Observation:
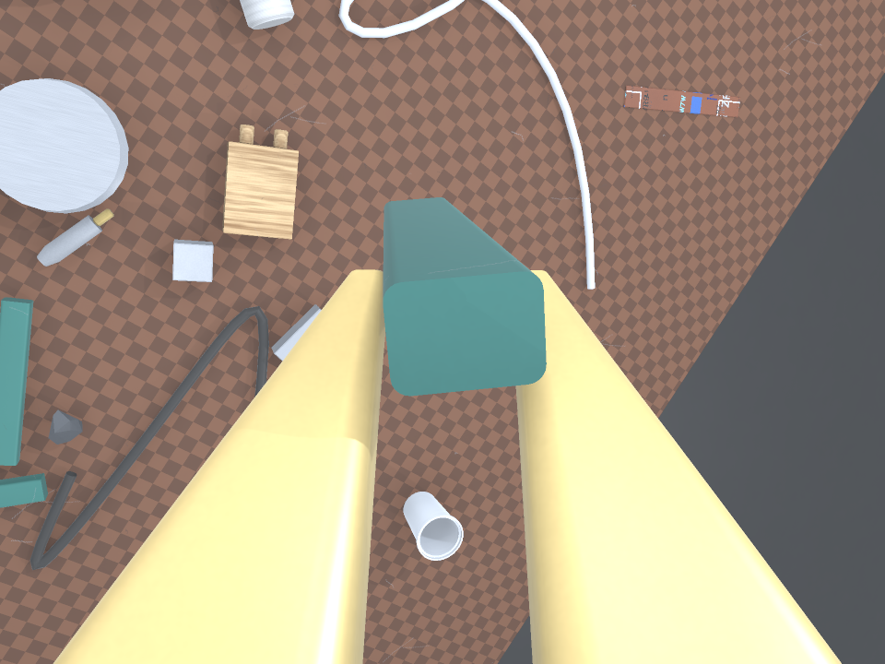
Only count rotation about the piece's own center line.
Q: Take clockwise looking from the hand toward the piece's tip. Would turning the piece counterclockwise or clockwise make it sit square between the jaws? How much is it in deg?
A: Clockwise, 4.3°
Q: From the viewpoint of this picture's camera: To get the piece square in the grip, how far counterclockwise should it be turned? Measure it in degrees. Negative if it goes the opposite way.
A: -4.3
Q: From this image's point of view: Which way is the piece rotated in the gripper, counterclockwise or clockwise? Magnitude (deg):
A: Counterclockwise, 4.3°
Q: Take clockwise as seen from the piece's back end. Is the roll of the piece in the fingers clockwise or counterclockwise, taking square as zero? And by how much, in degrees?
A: Counterclockwise, 4.3°
